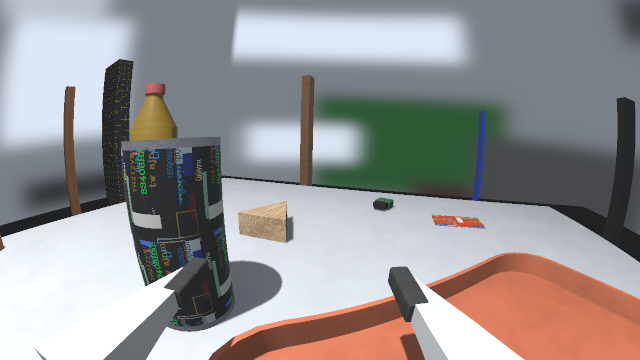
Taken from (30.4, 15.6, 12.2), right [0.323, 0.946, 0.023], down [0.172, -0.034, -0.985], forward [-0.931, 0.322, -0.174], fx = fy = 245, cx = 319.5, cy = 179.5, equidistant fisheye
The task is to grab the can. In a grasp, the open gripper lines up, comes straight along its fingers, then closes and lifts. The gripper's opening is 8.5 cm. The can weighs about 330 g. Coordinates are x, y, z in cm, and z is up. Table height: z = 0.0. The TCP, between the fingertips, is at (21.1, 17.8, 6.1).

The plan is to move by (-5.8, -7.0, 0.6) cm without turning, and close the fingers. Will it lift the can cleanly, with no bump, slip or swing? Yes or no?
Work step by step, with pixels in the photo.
Open fingertips: (126, 219) and (228, 231)
Their height above the table: 6.7 cm
Way in: clear.
The fingers overlap it by 2.6 cm from their tips.
Width at the pads: 6.3 cm
Once gripped, the pads press on it about 15° from head-on.
Weight: about 330 g
Center of mass: (178, 230)
The pads can hold that.
Answer: Yes
